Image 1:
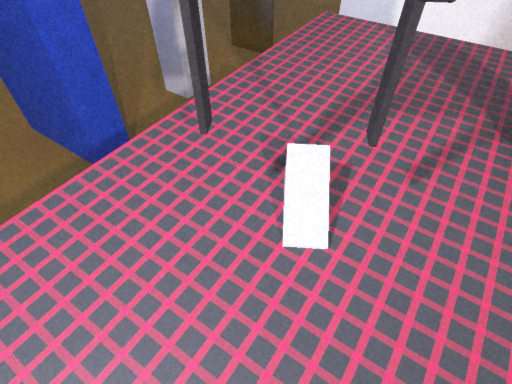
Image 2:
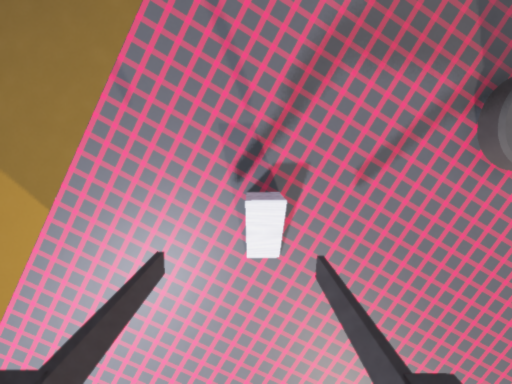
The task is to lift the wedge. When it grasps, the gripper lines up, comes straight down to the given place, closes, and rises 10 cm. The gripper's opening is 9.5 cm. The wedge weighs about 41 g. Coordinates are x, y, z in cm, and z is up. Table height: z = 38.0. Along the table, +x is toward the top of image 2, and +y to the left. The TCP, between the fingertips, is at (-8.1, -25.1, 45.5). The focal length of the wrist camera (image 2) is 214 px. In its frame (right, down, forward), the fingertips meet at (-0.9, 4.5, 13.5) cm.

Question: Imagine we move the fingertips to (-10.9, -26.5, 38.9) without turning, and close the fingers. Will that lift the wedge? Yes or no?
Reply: No

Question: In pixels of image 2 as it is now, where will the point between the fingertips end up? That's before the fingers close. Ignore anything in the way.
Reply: (259, 257)

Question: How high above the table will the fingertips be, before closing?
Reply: 0.9 cm

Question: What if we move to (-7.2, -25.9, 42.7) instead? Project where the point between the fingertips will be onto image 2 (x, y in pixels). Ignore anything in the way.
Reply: (253, 233)

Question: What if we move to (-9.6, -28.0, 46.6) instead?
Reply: (289, 294)

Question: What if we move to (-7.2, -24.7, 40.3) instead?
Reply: (238, 224)

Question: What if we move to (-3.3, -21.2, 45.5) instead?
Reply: (173, 188)
